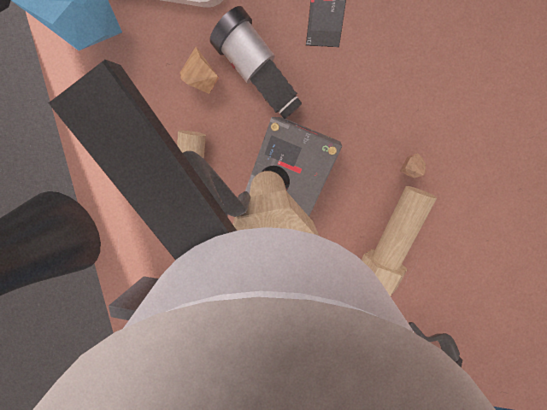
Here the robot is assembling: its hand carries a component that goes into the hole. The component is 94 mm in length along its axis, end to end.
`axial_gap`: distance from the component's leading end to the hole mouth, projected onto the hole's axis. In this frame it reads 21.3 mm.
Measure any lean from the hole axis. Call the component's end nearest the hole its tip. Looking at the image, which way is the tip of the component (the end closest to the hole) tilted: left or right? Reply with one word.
left

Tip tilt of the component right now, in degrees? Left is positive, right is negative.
+14.0°

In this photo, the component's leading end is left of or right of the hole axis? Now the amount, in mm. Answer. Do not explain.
Left, 0.3 mm

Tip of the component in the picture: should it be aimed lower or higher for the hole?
lower

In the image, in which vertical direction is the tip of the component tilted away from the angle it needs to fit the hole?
Up
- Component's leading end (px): [267, 187]
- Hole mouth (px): [273, 181]
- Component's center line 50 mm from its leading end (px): [269, 212]
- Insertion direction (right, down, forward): [0.20, -0.30, 0.93]
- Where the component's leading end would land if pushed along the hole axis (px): [273, 181]
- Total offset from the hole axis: 0.3 mm
